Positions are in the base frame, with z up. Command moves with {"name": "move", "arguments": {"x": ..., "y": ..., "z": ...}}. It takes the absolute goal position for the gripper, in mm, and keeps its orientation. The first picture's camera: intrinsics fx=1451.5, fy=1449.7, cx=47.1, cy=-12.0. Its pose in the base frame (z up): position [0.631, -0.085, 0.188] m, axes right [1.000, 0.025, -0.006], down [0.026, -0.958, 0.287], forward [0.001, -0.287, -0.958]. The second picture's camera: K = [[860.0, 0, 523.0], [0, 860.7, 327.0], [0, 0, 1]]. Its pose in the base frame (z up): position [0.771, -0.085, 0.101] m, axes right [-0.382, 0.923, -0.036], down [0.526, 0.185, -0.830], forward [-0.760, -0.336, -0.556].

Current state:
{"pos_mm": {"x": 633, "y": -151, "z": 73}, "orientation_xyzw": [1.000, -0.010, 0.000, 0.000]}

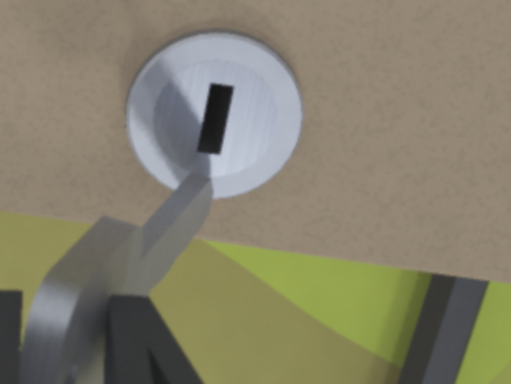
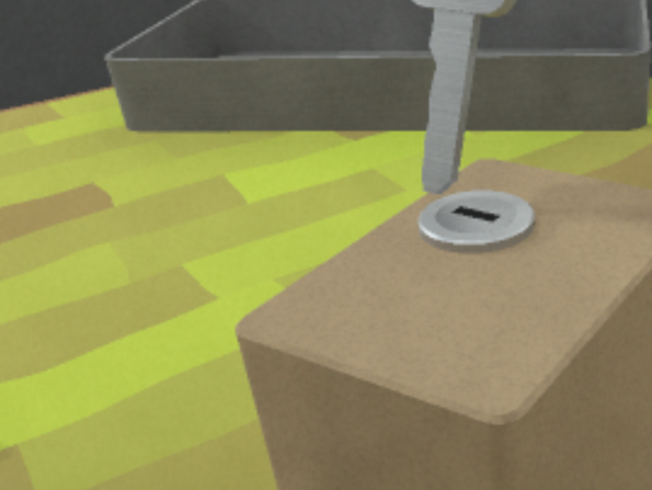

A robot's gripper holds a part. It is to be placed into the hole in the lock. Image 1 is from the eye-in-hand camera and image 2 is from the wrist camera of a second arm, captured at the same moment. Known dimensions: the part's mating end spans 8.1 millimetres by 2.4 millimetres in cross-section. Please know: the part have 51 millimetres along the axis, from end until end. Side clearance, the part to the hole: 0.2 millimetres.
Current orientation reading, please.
[1.000, -0.010, 0.000, 0.000]
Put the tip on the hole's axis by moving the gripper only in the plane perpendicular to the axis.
{"name": "move", "arguments": {"x": 634, "y": -142, "z": 73}}
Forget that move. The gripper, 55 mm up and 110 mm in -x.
{"name": "move", "arguments": {"x": 523, "y": -151, "z": 128}}
